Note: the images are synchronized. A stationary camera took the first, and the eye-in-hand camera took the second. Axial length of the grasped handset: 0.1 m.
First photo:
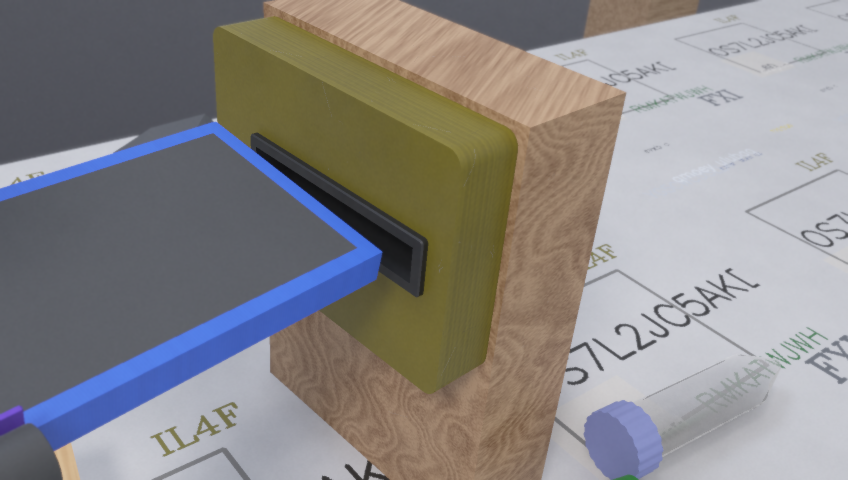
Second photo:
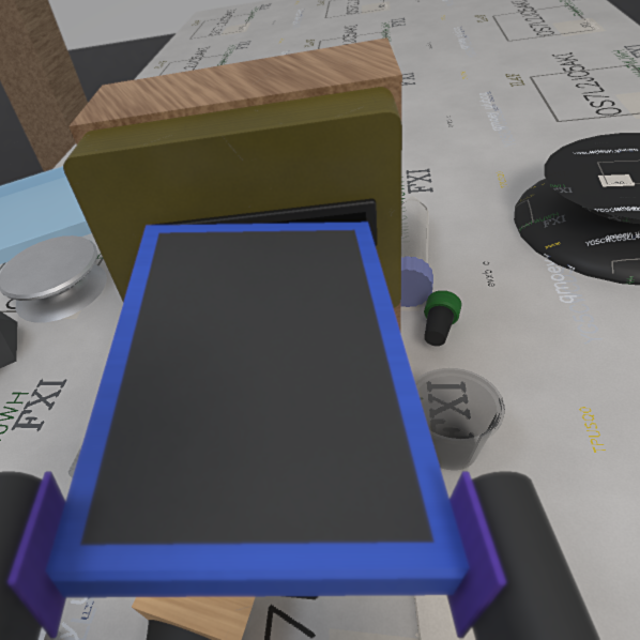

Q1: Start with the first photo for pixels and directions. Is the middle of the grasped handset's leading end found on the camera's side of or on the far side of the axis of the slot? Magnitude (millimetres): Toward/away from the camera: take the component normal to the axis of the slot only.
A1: 5.5 mm to the camera's side
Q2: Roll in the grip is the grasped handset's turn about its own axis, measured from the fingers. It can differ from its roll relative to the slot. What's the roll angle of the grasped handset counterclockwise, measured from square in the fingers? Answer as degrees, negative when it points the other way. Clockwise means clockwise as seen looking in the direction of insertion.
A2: 1
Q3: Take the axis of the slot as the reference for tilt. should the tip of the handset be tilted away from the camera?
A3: no
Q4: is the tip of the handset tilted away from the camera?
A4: yes
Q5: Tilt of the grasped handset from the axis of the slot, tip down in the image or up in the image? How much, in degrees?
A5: 2° up
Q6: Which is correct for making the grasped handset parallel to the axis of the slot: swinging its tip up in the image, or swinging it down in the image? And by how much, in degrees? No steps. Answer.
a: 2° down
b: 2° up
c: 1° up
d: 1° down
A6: a
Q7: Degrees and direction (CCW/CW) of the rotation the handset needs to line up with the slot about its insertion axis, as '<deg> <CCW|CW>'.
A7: 9 CCW
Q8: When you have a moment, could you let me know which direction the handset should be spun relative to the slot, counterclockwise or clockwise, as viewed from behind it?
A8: Counterclockwise
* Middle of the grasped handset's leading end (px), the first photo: (294, 194)
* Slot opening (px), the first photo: (327, 210)
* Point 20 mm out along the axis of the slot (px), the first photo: (265, 233)
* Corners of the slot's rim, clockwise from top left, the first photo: (256, 146), (412, 247), (409, 283), (256, 179)
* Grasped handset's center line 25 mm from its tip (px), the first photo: (213, 228)
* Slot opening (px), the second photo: (262, 237)
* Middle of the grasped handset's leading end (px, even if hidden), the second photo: (256, 234)
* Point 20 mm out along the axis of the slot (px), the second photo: (258, 275)
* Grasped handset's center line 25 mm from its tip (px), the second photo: (256, 287)
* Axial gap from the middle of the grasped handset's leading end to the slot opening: 11.1 mm
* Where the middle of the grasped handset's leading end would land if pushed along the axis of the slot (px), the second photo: (259, 214)
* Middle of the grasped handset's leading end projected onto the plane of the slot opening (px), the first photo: (329, 182)
